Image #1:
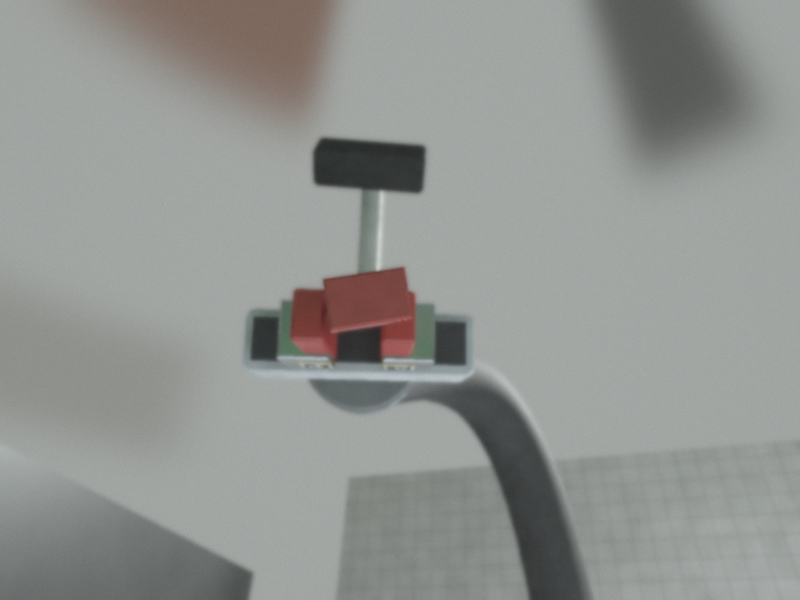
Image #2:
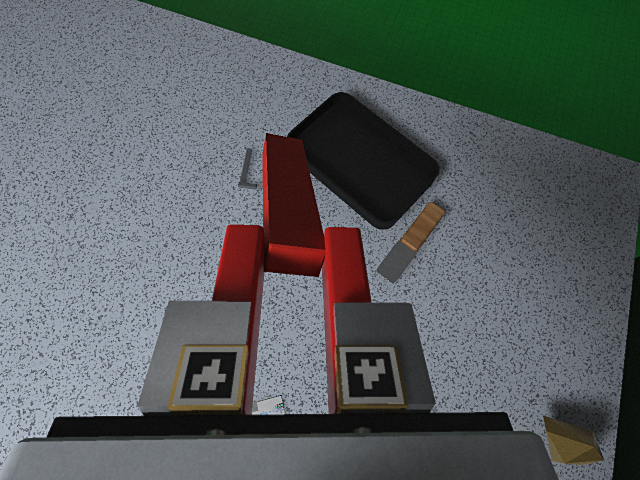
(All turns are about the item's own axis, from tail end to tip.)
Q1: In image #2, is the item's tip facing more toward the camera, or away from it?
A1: away
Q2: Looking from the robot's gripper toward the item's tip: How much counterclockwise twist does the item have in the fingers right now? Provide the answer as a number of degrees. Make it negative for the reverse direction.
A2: -11
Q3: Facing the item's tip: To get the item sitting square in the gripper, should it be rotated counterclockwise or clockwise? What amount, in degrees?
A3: clockwise, 11 degrees
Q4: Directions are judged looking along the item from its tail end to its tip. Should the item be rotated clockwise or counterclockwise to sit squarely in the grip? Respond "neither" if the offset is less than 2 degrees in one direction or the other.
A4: counterclockwise
